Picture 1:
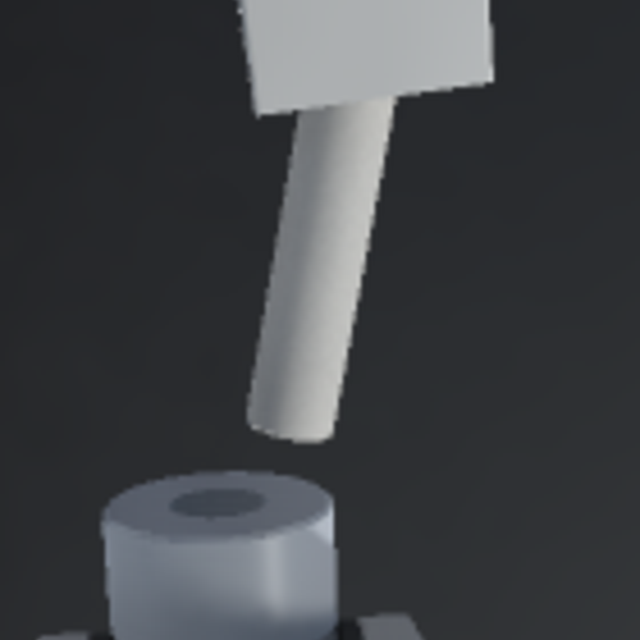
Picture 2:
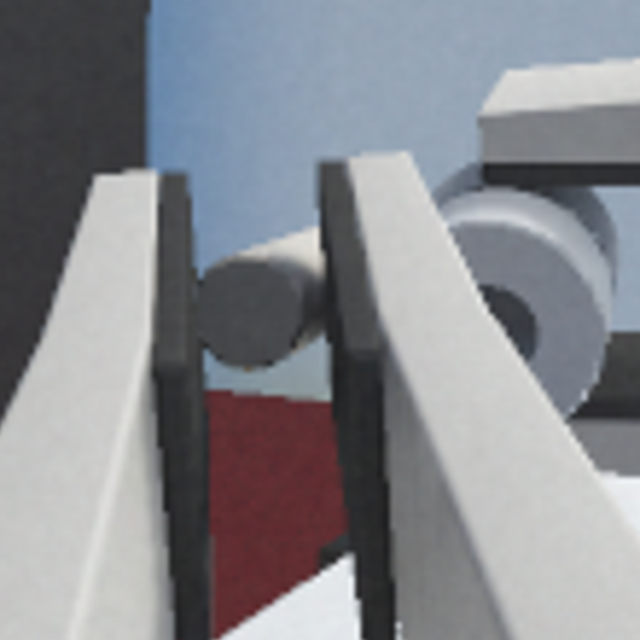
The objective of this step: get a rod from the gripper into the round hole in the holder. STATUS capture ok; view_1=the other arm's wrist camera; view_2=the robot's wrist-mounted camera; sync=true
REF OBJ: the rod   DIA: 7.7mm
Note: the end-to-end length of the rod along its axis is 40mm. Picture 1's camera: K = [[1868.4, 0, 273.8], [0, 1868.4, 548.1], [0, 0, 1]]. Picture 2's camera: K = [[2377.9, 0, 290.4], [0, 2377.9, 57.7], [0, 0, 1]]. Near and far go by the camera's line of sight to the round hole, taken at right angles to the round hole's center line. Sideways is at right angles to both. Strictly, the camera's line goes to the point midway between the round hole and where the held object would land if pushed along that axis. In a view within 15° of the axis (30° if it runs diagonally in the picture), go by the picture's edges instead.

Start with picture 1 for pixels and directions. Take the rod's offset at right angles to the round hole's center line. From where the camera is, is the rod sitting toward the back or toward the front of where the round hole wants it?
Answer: back
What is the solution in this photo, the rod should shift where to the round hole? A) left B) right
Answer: A
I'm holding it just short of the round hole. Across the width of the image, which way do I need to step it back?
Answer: To the left.
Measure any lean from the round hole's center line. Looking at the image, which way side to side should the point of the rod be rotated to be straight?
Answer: Right
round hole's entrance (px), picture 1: [217, 502]
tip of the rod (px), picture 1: [288, 429]
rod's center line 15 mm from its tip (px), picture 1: [319, 260]
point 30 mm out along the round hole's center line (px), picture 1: [197, 130]
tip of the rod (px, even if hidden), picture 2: [345, 267]
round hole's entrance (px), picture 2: [489, 333]
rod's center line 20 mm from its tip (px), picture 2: [301, 287]
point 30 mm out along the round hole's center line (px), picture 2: [443, 467]
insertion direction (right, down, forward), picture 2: [0.19, -0.20, 0.96]
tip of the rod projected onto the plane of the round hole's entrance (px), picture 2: [351, 257]
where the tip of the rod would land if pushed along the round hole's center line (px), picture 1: [289, 462]
